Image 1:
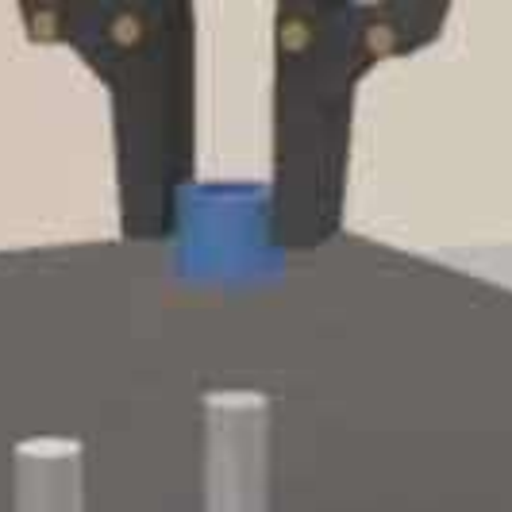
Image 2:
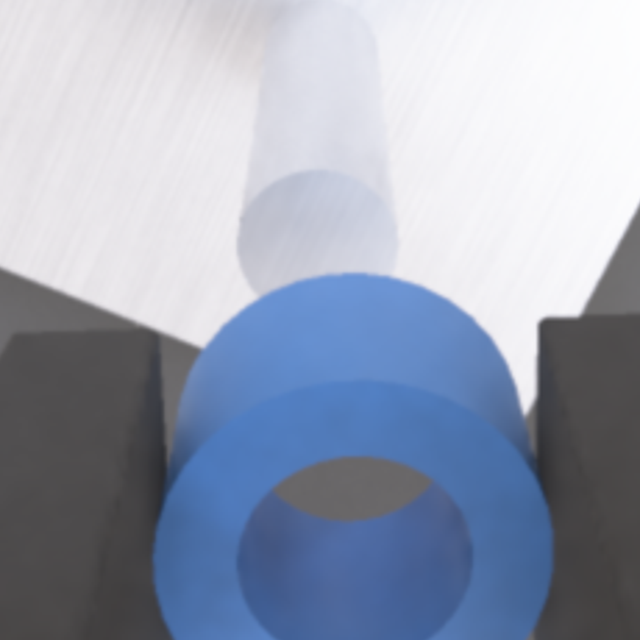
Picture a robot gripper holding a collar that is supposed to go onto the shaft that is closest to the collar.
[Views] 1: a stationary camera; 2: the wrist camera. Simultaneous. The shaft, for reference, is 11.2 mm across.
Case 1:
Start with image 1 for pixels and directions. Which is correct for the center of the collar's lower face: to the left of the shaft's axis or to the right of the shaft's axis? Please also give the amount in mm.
left, 0.9 mm

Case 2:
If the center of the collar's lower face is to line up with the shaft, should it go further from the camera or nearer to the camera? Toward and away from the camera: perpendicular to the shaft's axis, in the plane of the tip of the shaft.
nearer

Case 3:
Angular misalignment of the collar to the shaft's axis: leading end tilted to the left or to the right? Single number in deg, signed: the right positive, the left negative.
0

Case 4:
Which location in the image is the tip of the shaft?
(236, 399)

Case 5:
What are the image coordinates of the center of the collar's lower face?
(231, 271)

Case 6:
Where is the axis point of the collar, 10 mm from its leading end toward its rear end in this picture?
(231, 214)

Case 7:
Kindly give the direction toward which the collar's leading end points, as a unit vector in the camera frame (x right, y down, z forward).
[0.02, 0.91, 0.42]

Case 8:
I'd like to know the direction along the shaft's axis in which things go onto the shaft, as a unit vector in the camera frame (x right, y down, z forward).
[0.01, 0.91, 0.42]

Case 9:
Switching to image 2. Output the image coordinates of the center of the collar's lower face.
(351, 431)

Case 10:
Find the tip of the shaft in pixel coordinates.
(318, 246)

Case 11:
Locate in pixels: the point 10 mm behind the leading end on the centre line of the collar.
(354, 517)

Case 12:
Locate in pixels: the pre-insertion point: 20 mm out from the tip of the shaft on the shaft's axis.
(315, 366)

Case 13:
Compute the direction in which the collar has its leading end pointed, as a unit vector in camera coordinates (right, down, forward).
[-0.10, -0.30, 0.95]

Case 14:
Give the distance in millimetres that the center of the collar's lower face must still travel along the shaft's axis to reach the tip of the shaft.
22.1 mm

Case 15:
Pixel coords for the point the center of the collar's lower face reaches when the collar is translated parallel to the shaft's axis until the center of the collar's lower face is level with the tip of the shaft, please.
(347, 288)

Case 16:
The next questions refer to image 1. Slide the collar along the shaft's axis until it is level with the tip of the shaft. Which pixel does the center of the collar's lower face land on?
(231, 394)

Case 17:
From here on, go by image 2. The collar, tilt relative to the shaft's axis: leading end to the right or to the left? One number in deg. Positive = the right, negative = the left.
0
